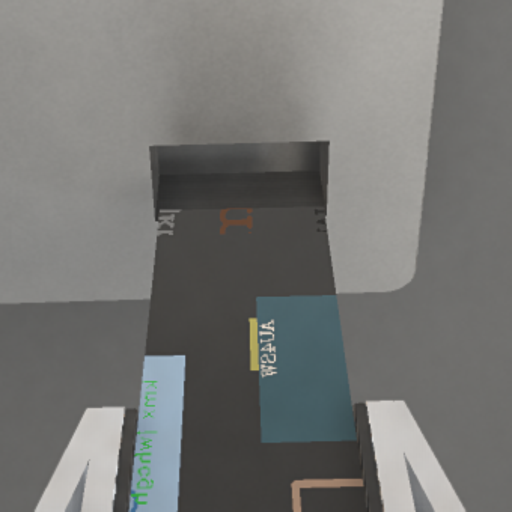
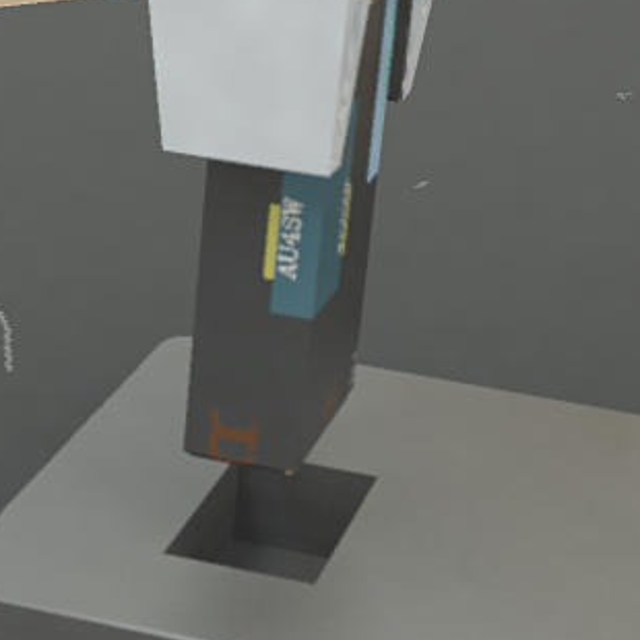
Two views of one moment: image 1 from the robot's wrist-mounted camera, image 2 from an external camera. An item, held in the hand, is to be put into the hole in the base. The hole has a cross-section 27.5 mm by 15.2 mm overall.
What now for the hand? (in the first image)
It's lined up and straight, so guide it straight in.
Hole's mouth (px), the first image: x=240, y=181
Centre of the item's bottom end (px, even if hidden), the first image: x=242, y=233
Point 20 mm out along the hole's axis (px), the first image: x=243, y=285
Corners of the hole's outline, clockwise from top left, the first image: x=149, y=145, x=329, y=140, x=326, y=216, x=155, y=221
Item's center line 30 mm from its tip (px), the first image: x=246, y=431
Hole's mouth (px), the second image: x=275, y=513
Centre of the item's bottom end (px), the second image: x=270, y=425
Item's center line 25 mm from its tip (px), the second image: x=294, y=186
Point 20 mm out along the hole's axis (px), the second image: x=293, y=329
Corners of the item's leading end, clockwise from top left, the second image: x=253, y=381, x=343, y=397, x=289, y=475, x=192, y=456
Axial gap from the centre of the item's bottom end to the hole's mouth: 9.5 mm
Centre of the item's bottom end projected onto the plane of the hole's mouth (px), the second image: x=262, y=511
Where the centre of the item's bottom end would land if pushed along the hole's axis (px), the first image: x=240, y=188

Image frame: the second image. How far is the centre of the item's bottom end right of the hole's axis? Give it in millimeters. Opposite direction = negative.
-1.3

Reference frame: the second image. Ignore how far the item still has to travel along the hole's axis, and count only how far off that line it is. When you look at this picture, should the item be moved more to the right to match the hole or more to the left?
right
